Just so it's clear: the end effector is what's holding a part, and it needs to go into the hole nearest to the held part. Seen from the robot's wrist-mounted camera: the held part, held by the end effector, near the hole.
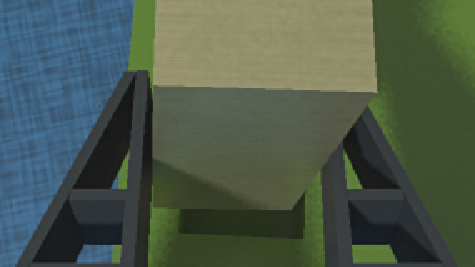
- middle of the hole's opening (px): (243, 195)
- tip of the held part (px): (222, 165)
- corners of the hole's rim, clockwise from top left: (183, 153), (306, 159), (304, 239), (178, 233)
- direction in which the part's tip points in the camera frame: [-0.09, 0.32, 0.94]
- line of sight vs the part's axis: 16 degrees
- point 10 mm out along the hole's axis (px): (243, 183)
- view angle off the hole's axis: 11 degrees
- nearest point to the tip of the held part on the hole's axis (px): (243, 173)
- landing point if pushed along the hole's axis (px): (223, 188)
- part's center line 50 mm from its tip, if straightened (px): (213, 50)
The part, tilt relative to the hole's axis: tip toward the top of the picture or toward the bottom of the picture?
down
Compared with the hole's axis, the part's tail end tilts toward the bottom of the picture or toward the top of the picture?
up
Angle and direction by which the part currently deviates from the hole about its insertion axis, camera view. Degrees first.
3° counterclockwise
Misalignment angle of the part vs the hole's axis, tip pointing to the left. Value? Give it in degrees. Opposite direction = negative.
5
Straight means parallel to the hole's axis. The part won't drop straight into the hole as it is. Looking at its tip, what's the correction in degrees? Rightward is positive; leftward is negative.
+5°
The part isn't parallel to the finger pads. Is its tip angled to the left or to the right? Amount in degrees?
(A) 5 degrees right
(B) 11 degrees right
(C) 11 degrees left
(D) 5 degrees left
D
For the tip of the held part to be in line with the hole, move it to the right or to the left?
right
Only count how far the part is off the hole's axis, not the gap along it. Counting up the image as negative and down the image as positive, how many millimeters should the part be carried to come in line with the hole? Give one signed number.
+1.2 mm
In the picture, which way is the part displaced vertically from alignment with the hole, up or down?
Up
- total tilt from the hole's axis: 6 degrees
